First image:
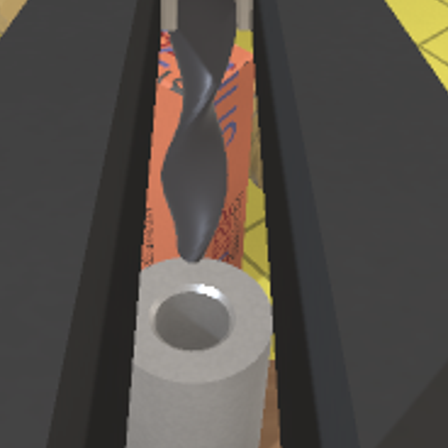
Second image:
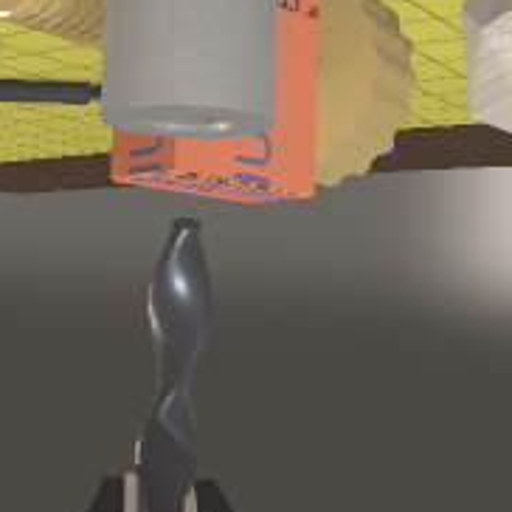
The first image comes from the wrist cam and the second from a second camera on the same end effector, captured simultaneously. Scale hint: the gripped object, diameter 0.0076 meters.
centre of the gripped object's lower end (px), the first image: (191, 246)
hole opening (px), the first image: (192, 317)
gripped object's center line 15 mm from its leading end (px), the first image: (196, 128)
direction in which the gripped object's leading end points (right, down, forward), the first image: [-0.04, 0.96, 0.28]
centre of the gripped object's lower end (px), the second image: (185, 223)
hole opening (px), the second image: (187, 122)
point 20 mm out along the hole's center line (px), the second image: (179, 302)
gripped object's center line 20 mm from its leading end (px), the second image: (171, 393)
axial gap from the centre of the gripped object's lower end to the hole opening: 11.1 mm
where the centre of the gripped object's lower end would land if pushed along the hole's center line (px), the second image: (189, 125)
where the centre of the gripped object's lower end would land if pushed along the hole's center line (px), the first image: (189, 305)
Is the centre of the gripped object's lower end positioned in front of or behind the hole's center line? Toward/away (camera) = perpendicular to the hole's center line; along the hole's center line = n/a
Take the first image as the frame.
behind
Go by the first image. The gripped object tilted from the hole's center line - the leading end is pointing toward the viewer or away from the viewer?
toward
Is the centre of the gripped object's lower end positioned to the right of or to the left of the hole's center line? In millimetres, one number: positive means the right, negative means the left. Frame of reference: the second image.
0.3
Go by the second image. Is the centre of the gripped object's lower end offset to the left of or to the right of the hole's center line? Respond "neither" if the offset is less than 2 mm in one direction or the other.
neither
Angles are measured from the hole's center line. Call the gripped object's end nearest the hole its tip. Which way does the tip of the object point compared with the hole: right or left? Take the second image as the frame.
Right
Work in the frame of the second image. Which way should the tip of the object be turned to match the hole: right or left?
Left
